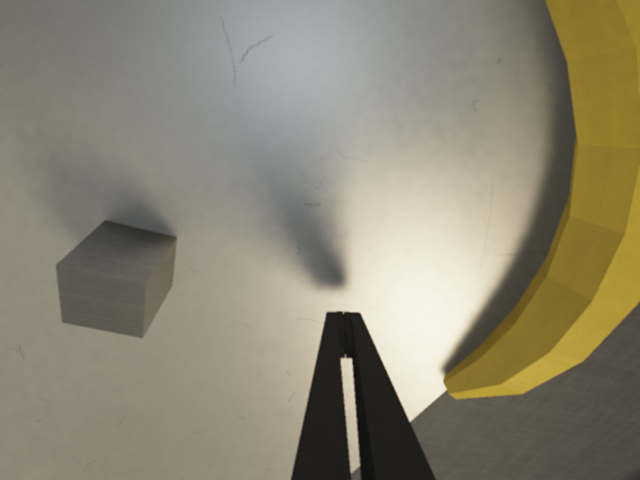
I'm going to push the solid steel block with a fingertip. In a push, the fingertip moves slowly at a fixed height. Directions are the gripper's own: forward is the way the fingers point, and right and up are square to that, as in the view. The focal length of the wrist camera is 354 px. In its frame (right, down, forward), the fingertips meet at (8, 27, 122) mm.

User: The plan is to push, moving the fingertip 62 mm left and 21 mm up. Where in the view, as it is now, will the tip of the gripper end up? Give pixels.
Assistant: (147, 264)

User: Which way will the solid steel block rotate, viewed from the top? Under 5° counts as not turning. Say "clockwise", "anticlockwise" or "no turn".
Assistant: anticlockwise

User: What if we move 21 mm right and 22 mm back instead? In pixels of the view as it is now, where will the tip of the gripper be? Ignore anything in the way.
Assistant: (418, 372)

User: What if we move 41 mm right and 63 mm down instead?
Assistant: (429, 425)
